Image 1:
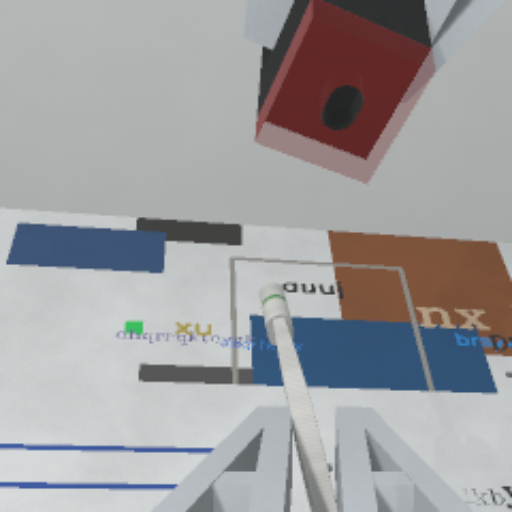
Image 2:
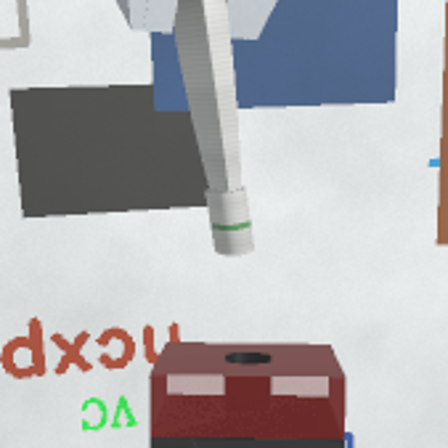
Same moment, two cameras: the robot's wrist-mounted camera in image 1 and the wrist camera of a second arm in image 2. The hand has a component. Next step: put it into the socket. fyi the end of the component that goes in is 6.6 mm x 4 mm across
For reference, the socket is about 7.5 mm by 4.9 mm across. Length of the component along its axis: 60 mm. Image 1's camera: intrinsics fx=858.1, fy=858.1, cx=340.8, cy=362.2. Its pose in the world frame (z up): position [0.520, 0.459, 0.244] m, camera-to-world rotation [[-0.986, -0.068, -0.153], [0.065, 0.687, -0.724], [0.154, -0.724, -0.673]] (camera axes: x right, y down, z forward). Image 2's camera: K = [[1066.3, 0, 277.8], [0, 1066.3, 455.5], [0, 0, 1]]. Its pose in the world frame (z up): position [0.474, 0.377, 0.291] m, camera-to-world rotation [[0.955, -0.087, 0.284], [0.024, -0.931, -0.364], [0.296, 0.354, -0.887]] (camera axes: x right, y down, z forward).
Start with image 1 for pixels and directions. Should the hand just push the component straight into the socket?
Not yet. Tilt the component's back end 11.3 degrees left and 4.0 degrees away from the camera, pivoting on its leading end. Twist it 28.3 degrees clockwise, as seen from its back end. Move the component 10.1 mm right and 29.4 mm towards the camera. Then guide it straight in.

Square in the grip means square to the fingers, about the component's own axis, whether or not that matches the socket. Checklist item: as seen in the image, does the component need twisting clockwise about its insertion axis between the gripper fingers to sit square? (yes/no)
Yes

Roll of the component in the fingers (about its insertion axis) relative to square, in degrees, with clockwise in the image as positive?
-5.2°

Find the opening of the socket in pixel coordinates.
[342, 108]

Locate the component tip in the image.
[272, 296]

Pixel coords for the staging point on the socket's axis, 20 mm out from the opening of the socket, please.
[344, 198]

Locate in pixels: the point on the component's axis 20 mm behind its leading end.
[294, 387]

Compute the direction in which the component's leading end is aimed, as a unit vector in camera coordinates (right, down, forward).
[-0.21, -0.71, 0.67]

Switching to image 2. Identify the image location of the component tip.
[234, 251]

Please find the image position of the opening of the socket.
[248, 358]

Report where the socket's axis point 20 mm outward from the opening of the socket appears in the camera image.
[250, 156]

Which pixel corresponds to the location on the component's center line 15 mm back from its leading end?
[216, 131]

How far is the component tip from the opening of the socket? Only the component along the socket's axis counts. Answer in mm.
8.9 mm

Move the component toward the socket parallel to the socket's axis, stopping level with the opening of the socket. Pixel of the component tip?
[234, 320]

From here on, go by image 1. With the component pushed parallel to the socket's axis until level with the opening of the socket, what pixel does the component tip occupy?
[274, 258]

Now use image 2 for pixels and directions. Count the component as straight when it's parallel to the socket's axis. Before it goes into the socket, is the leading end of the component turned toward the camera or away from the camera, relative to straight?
away

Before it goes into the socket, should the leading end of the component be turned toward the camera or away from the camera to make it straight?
toward
